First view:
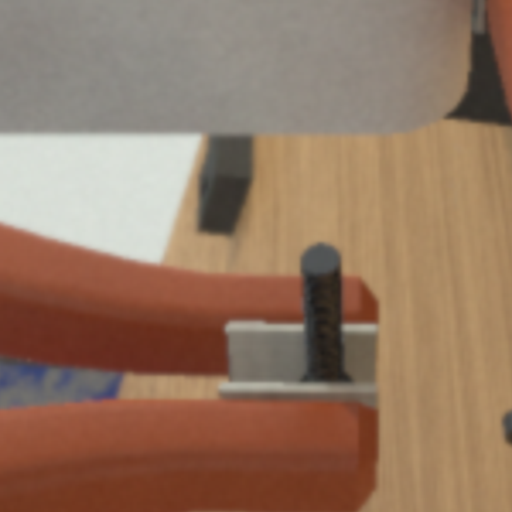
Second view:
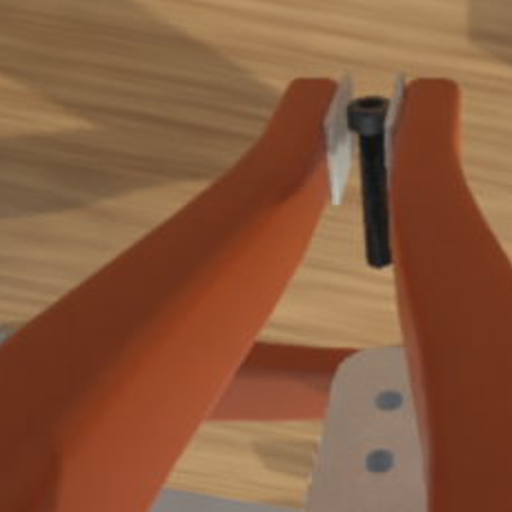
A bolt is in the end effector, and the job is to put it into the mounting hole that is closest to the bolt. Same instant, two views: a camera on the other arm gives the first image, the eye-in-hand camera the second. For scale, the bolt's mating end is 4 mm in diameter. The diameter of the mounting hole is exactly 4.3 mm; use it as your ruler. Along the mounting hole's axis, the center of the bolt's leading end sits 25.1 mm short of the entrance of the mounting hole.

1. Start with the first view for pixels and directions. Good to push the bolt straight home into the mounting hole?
Yes. It's lined up and straight, so slide it straight in.
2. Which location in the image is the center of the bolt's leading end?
(321, 258)
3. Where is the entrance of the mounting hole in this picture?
(313, 58)
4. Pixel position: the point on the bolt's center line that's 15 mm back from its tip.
(324, 356)
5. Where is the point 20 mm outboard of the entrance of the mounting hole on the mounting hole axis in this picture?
(319, 221)
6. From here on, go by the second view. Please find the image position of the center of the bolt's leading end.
(380, 261)
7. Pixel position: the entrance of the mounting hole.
(388, 400)
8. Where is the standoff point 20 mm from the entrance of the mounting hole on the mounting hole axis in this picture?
(382, 291)
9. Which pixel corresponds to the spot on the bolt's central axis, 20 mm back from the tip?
(372, 130)
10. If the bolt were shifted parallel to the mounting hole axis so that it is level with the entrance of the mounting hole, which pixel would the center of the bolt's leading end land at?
(388, 400)
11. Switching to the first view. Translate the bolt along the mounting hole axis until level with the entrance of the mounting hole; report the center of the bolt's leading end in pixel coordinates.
(313, 58)
